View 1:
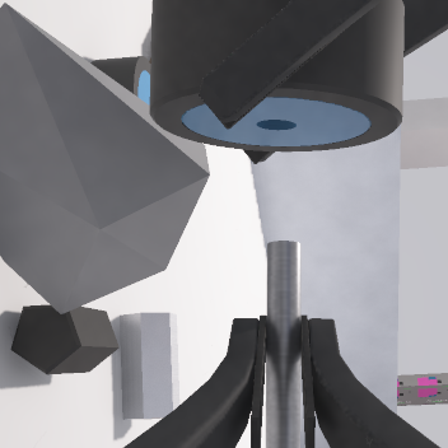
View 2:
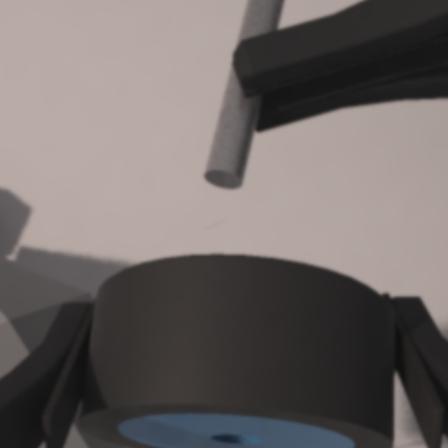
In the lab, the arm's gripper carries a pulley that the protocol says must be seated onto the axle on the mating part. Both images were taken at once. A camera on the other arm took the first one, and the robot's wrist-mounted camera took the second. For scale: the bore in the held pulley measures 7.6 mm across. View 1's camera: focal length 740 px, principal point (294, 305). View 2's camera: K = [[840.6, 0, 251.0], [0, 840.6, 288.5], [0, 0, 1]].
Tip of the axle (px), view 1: (284, 244)
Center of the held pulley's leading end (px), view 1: (276, 125)
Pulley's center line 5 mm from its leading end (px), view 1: (277, 98)
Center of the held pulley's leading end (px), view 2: (245, 309)
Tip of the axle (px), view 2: (223, 179)
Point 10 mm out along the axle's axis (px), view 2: (210, 234)
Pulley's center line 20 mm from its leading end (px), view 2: (236, 434)
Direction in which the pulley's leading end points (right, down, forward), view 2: [0.07, -0.94, 0.35]
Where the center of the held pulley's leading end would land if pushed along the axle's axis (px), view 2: (271, 191)
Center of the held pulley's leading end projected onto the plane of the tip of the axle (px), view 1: (275, 234)
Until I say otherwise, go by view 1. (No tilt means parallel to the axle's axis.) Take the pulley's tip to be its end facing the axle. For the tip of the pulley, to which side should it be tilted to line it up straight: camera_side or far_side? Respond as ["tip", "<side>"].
["tip", "camera_side"]
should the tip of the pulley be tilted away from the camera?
no
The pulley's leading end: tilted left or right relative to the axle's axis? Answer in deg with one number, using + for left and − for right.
1
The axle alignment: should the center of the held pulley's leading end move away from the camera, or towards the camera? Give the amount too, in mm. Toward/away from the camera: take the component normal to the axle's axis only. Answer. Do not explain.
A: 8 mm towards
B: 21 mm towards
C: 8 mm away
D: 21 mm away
C
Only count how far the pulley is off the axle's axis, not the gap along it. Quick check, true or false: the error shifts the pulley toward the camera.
True
